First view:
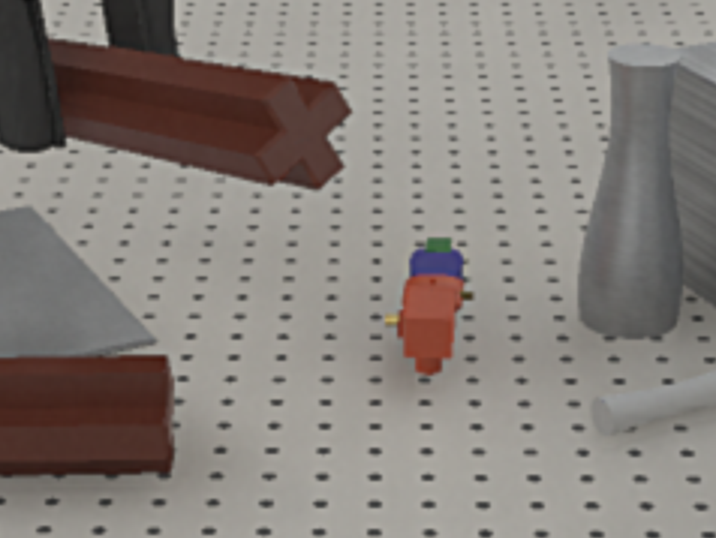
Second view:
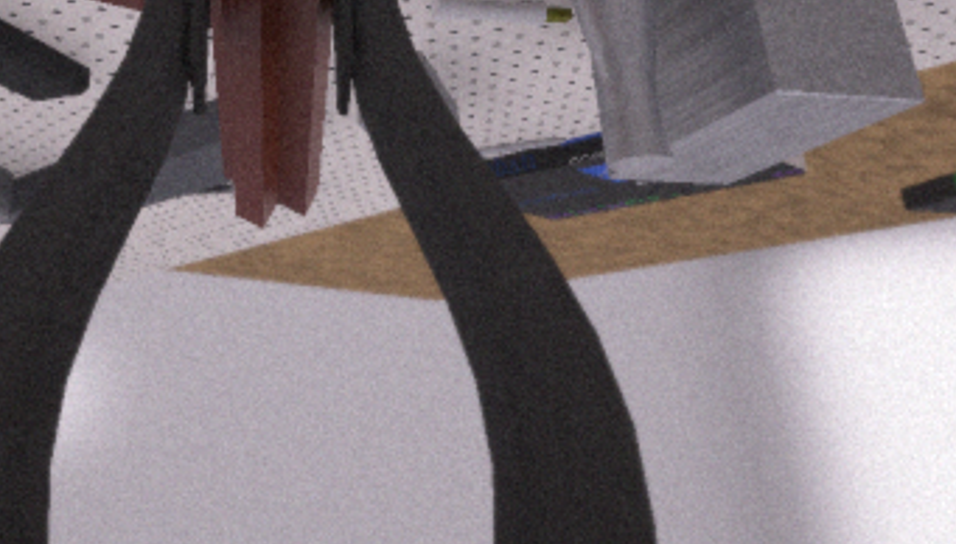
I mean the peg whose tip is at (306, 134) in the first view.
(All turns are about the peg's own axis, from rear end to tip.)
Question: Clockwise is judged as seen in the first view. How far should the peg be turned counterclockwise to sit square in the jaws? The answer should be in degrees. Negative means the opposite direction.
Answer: -27
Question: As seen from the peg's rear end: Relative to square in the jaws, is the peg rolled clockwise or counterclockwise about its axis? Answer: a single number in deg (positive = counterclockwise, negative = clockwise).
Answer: -27
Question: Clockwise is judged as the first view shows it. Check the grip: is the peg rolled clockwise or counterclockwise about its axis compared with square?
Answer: Counterclockwise
